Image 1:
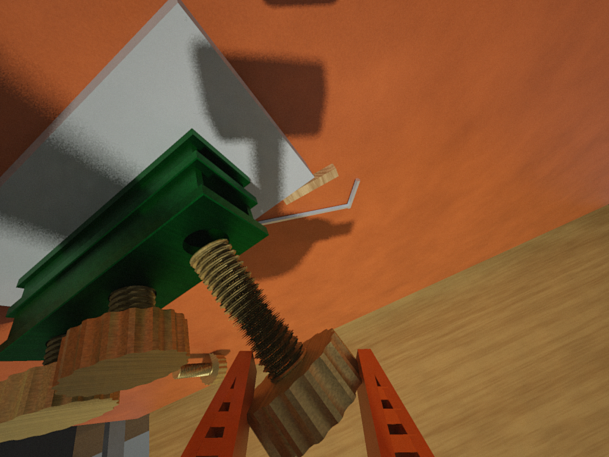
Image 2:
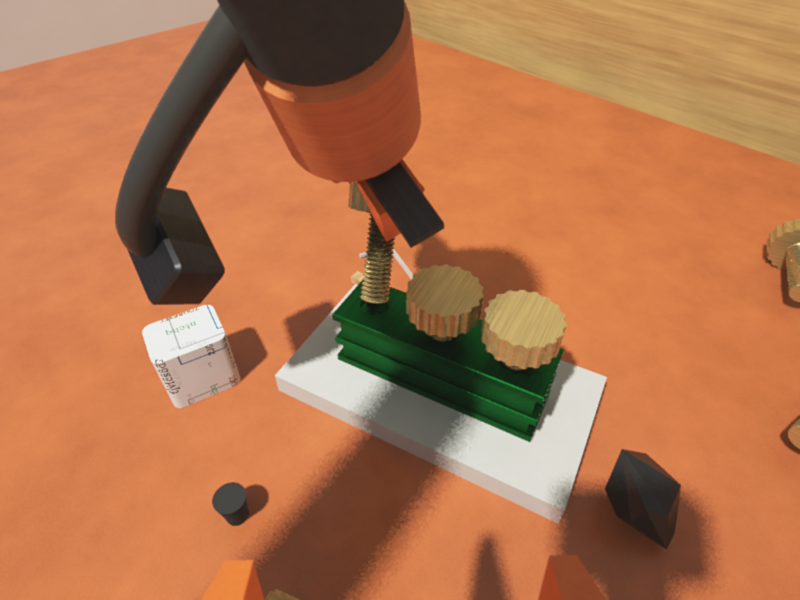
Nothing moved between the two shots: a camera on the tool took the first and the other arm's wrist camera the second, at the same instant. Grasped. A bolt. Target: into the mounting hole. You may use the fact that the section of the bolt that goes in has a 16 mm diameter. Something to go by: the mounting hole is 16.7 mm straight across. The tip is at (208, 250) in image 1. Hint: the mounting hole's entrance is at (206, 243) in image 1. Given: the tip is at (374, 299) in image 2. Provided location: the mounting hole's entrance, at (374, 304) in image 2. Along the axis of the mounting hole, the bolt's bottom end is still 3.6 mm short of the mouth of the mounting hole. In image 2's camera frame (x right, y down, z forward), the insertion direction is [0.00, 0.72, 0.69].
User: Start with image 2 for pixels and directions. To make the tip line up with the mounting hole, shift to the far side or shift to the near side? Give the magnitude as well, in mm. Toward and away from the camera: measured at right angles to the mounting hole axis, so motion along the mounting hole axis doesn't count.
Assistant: 0.3 mm to the near side
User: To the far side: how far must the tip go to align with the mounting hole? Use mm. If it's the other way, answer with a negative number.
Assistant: -0.3
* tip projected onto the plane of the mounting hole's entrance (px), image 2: (374, 303)
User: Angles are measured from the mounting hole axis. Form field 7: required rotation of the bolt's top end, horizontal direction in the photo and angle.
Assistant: Left, 8°
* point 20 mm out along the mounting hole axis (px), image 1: (214, 290)
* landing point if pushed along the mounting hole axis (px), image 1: (207, 243)
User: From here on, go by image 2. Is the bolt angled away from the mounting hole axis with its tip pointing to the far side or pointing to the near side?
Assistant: near side
